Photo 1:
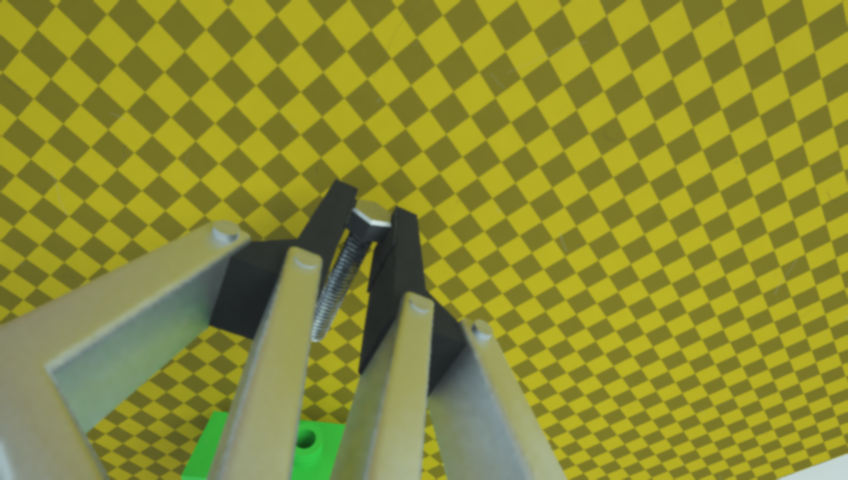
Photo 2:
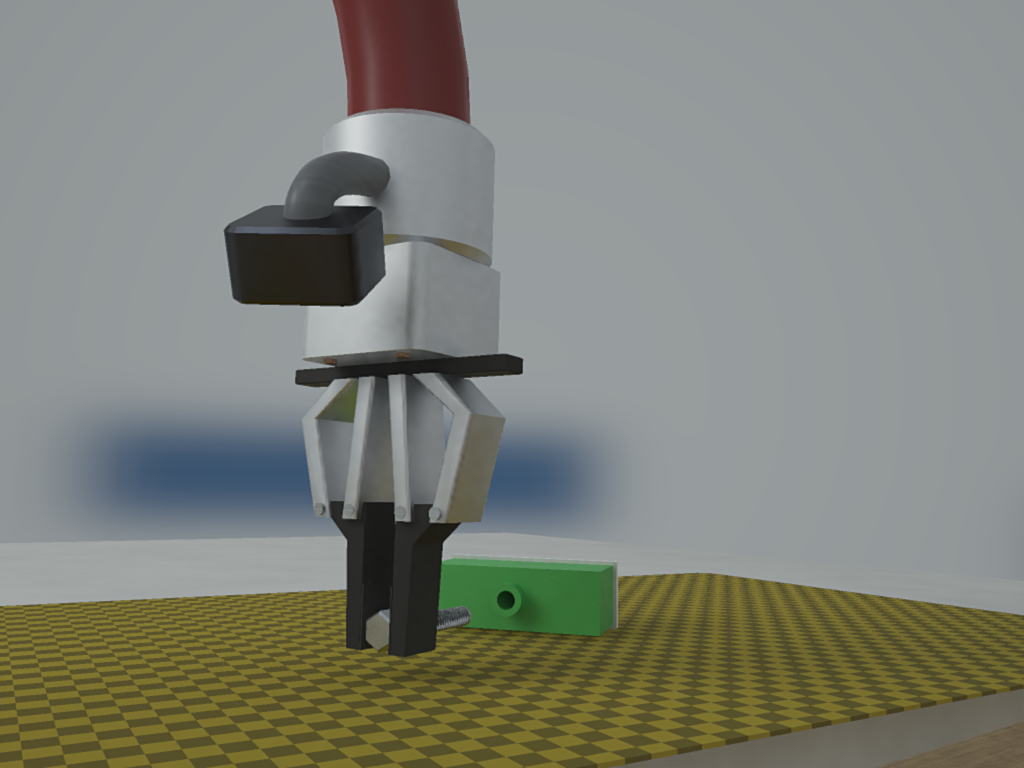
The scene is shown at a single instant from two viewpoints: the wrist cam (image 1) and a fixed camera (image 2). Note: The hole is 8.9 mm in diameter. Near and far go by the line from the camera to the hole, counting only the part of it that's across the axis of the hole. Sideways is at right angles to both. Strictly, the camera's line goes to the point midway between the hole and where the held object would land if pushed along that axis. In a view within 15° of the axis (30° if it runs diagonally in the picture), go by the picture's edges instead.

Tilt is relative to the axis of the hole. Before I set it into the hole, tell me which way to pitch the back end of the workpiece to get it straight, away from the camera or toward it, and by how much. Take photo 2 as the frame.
Toward the camera by 14.3°
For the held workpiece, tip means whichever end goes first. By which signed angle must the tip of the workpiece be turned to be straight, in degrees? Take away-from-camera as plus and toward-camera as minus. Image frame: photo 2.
+14.3°
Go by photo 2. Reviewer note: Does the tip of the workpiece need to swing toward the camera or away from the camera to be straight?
The tip needs to swing 14.3° away from the camera.
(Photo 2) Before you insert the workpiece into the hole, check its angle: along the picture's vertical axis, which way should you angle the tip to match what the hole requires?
Up
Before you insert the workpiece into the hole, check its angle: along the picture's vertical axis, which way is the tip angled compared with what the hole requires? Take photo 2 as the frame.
Down
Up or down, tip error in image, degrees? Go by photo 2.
Down 6.8°
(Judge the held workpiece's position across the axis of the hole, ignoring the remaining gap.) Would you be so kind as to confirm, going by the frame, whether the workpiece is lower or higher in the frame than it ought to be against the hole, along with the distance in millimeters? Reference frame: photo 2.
Higher, 0.7 mm
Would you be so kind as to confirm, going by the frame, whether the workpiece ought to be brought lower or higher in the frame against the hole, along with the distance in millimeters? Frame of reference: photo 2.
Lower, 0.7 mm
